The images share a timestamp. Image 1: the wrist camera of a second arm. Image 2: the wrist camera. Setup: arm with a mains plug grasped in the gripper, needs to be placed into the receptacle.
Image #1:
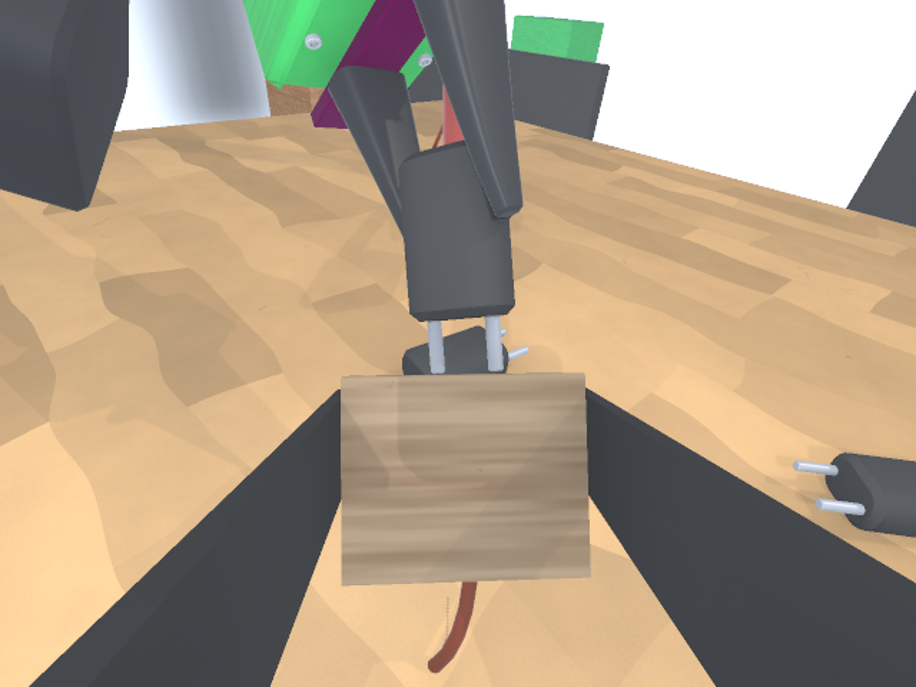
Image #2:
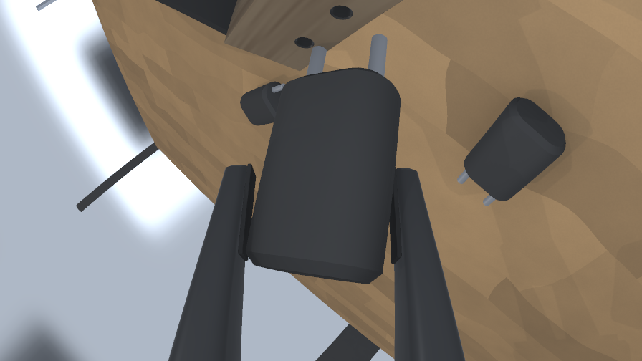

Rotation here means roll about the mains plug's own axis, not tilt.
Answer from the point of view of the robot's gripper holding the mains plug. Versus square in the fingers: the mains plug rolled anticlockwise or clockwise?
anticlockwise
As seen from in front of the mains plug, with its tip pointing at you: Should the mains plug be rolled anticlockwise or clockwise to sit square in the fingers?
anticlockwise
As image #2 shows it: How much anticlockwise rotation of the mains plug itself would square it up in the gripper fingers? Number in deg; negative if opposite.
-29
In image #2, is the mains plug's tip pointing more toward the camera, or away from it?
away
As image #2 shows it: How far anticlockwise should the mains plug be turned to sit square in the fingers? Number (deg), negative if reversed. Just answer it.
-29
